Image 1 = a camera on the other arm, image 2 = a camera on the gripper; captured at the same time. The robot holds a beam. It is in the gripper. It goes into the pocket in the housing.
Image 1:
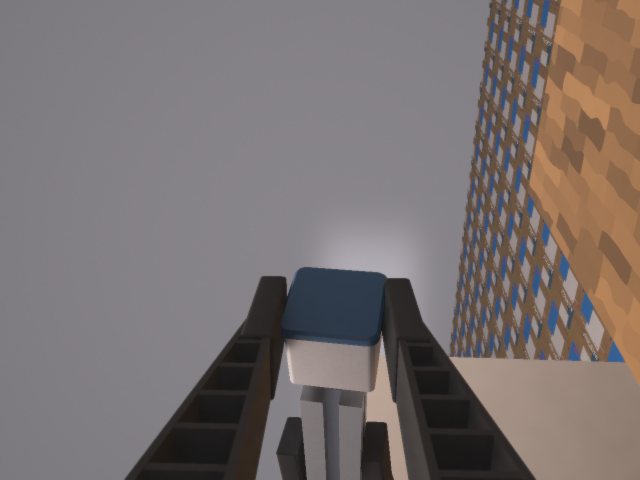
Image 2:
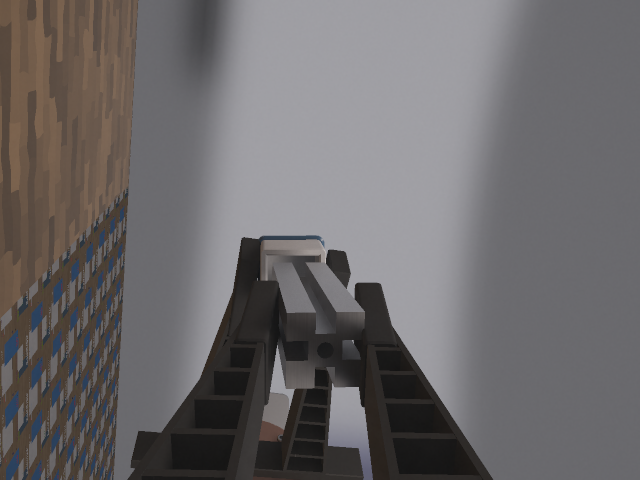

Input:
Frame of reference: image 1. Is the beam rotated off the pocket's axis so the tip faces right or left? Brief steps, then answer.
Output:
Tip at (335, 378)
50 mm back along its center line: (337, 457)
If it were straight, that would be at (341, 463)
The difference has a component of 3.7 px left
At about 2.59 px/mm, that's 3.7 / 2.59 = 1.4 mm
Its tail end leans asin(1.4 / 50) = 2° that way, so its tip points right
Answer: right

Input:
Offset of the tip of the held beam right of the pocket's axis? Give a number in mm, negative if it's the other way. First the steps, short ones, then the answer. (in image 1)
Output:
Tip at (335, 378), pocket at (338, 356)
Gap along the axis ≈ 11.1 mm
Pushed straight in, it lands at (333, 355)
Its miss has a component of 4.2 px left
Scale that way ≈ 3.12 px/mm
Offset = 4.2 / 3.12 = 1.3 mm
Answer: -1.3

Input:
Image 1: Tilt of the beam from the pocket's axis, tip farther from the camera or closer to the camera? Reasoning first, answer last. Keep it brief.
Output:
Tip at (335, 378)
50 mm back along its center line: (337, 457)
If it were straight, that would be at (341, 463)
The difference has a component of 5.5 px farther from the camera
At about 2.36 px/mm, that's 5.5 / 2.36 = 2.3 mm
Its tail end leans asin(2.3 / 50) = 3° that way, so its tip points closer to the camera
Answer: closer

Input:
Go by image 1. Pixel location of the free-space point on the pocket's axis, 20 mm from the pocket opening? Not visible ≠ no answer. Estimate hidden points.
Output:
(340, 395)

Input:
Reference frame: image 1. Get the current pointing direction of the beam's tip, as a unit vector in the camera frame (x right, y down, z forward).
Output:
[-0.03, -0.77, -0.64]

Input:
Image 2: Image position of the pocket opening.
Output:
(293, 281)

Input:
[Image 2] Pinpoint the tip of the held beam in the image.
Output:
(298, 288)

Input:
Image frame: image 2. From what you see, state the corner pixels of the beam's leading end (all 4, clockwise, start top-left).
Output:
(272, 262), (324, 262), (323, 313), (271, 314)

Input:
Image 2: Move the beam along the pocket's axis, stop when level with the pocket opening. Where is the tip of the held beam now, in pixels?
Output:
(296, 281)

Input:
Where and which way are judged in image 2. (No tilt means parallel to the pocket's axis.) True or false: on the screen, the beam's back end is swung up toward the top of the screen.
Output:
True

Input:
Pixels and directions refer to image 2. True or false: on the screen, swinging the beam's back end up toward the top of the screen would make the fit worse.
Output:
True

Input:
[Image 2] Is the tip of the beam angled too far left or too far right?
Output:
Too far left
